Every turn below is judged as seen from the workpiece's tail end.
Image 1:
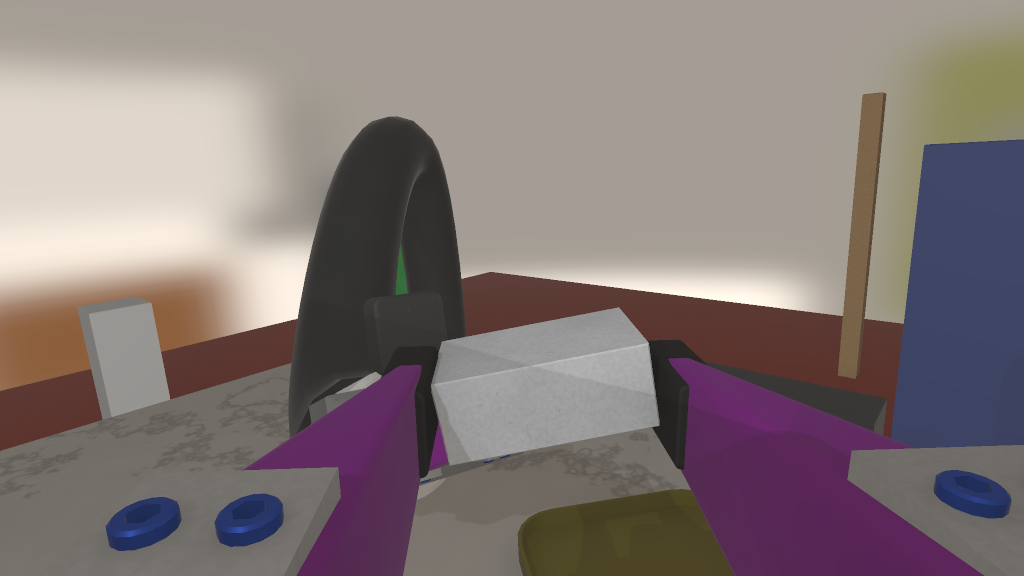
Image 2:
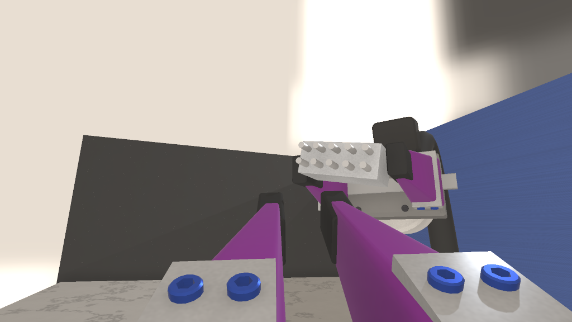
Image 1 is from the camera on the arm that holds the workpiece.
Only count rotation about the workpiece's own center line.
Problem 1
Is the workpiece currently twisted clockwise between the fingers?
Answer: no

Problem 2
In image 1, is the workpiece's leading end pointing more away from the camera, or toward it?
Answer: away

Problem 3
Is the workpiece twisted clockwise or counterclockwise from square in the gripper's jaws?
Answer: counterclockwise

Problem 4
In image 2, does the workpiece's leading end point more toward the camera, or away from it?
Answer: toward
